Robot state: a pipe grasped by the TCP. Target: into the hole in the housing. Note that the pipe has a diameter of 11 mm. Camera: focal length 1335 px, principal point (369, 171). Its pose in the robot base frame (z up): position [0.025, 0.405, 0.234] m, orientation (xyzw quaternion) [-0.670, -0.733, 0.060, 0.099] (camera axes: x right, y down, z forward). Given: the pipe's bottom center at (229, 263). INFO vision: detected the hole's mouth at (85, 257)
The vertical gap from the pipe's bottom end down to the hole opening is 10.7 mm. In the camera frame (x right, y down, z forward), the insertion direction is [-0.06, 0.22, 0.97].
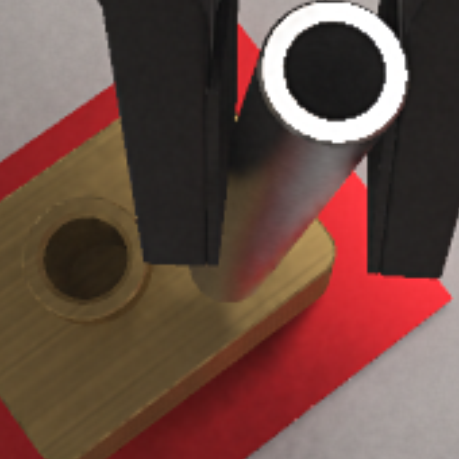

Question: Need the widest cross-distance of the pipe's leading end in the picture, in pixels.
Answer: 80 px

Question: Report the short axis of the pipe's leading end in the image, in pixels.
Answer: 78 px

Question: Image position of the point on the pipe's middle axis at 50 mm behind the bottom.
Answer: (269, 190)

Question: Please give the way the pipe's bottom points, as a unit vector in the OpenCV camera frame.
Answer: [-0.18, 0.21, 0.96]

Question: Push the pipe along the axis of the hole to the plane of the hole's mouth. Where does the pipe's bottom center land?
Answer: (231, 274)

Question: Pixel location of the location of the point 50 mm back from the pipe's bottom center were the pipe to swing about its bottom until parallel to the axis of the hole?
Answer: (210, 187)

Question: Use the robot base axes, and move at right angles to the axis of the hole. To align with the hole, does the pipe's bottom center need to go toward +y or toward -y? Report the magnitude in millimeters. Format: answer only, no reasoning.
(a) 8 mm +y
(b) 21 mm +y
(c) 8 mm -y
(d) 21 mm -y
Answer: d

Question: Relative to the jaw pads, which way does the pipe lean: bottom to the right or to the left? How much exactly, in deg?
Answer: left, 6.8 deg

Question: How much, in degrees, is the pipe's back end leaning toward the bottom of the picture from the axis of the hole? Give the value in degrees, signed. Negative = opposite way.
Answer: 0.2

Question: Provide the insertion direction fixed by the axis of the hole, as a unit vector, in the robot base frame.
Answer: [0.00, 0.00, -1.00]

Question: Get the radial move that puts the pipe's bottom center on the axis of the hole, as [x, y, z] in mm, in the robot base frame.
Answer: [-0.6, -21.4, 0.0]

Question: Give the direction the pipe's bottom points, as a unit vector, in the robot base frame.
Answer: [0.01, -0.12, -0.99]

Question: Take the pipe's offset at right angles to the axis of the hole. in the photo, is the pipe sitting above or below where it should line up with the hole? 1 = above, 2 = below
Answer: 2

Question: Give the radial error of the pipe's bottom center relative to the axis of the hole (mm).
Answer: 21 mm
